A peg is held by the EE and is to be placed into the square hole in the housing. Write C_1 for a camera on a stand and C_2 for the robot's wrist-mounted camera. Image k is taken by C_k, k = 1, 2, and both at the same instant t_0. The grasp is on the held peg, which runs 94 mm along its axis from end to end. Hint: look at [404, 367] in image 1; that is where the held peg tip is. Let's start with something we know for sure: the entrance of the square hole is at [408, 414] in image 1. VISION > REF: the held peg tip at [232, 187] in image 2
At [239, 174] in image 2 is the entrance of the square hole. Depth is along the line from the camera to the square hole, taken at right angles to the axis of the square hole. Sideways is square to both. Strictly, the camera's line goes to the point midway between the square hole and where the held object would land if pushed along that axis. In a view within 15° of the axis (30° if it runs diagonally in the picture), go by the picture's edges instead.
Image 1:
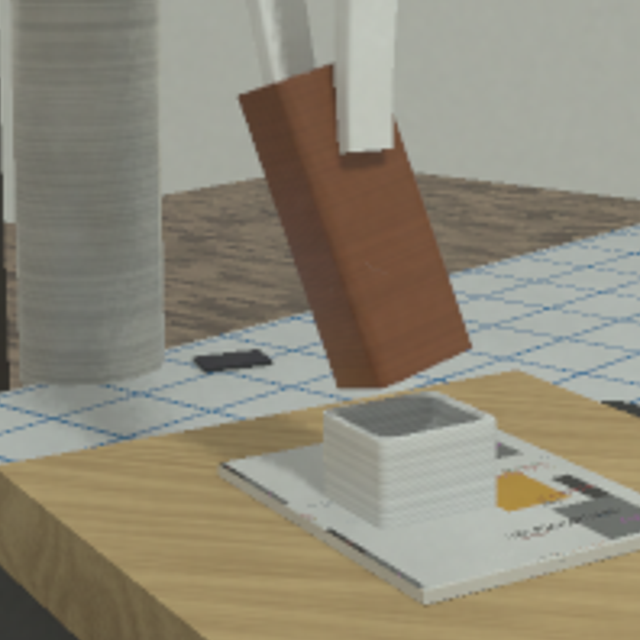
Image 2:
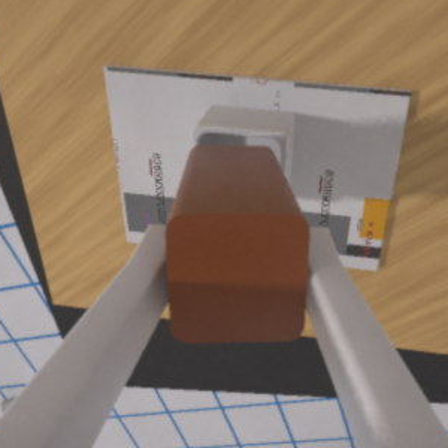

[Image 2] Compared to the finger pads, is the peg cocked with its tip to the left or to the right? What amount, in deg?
4° left

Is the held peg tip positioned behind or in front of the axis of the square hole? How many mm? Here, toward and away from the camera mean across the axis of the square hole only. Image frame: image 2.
1 mm in front

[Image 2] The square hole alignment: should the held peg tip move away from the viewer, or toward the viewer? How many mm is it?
1 mm away

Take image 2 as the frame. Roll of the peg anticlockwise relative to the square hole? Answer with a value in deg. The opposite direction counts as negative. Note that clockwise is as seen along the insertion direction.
1

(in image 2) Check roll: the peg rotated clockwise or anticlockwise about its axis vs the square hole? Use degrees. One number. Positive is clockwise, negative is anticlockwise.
-1

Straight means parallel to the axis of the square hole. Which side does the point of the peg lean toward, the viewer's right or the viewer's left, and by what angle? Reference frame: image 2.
The viewer's left, 6°

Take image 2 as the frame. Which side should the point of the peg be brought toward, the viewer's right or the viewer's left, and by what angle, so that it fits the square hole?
The viewer's right, 6°

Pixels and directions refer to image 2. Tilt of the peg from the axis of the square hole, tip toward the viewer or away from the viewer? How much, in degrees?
17° away

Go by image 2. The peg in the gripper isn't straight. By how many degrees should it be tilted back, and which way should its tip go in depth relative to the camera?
17°, tip toward the camera
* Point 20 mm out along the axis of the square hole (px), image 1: [407, 348]
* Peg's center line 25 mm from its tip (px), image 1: [378, 289]
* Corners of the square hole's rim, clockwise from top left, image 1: [331, 410], [430, 392], [486, 417], [385, 437]
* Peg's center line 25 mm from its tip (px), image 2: [233, 204]
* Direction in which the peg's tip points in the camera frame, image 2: [-0.08, -0.38, 0.92]
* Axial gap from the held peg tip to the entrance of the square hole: 14 mm
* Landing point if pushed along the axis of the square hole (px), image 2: [238, 172]
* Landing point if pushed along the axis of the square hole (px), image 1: [405, 414]
